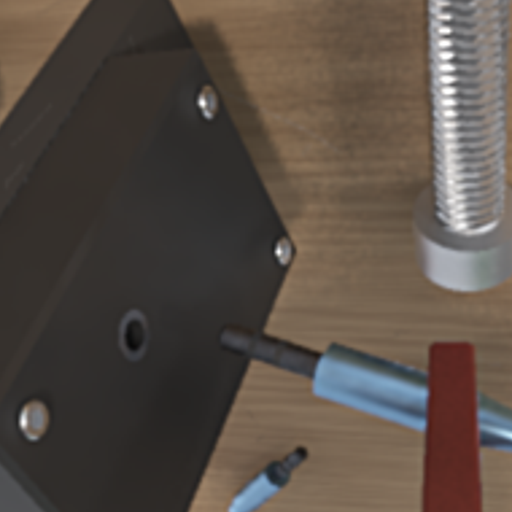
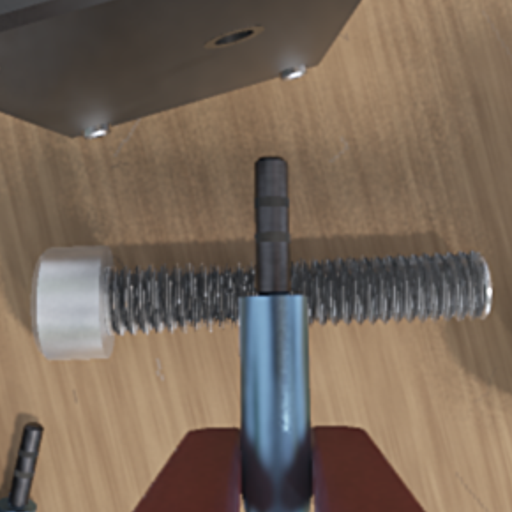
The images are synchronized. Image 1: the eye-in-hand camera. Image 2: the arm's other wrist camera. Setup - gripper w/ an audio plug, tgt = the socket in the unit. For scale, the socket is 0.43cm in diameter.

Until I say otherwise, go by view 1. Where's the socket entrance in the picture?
(134, 335)

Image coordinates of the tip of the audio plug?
(223, 334)

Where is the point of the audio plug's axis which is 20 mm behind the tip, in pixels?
(371, 384)

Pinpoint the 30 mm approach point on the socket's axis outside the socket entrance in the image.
(349, 333)

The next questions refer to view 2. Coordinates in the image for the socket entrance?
(234, 37)

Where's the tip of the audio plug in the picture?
(270, 158)

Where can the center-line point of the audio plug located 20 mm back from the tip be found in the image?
(274, 360)

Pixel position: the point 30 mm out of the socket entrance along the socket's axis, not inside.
(319, 318)

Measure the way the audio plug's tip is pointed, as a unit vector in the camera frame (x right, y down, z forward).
[-0.02, -0.98, 0.20]

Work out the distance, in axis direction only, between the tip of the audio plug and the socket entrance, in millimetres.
13

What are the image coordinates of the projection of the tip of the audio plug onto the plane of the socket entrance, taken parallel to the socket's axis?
(234, 37)

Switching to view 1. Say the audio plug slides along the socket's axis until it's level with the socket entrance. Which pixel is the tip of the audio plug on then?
(134, 335)

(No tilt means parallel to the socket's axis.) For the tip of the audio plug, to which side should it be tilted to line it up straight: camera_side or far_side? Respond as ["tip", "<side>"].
["tip", "far_side"]

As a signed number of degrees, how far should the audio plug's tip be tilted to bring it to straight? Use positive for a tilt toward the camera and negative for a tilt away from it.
-6°

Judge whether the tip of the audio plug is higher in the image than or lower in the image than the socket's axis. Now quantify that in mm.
0 mm

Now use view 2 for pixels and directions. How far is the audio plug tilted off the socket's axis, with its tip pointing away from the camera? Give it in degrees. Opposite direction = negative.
11
